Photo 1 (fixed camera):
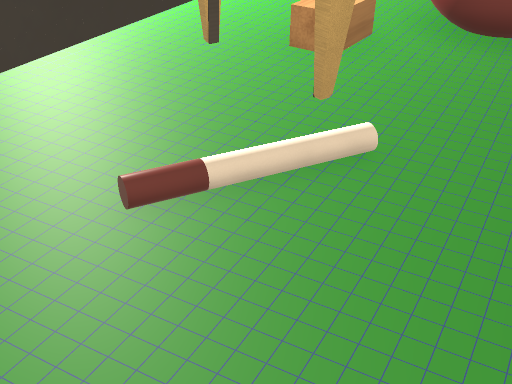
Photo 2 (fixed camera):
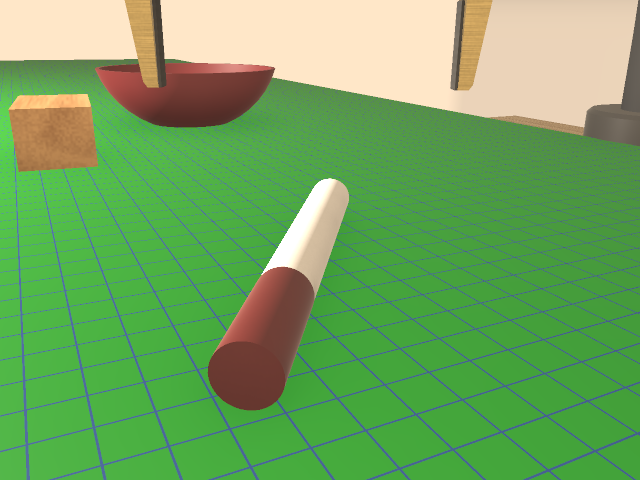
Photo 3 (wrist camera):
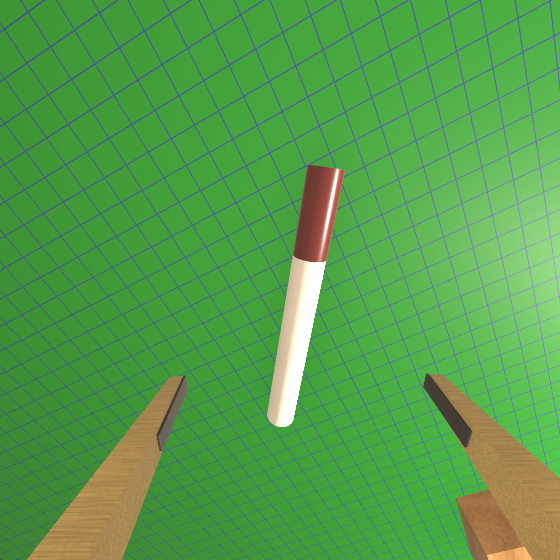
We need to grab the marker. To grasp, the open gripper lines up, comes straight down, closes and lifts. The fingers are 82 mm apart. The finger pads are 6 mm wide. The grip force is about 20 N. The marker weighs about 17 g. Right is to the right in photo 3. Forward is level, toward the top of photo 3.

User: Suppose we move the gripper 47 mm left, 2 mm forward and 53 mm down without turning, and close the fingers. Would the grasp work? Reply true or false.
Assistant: false

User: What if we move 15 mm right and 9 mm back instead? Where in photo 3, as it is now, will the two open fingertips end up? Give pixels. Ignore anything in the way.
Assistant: (232, 401) and (461, 399)

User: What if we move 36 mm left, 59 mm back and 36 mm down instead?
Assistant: (151, 425) and (304, 423)

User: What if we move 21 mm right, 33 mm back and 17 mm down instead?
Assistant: (255, 414) and (438, 412)

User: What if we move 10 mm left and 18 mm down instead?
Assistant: (175, 351) and (379, 349)

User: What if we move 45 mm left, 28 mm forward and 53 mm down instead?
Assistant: (118, 260) and (288, 259)
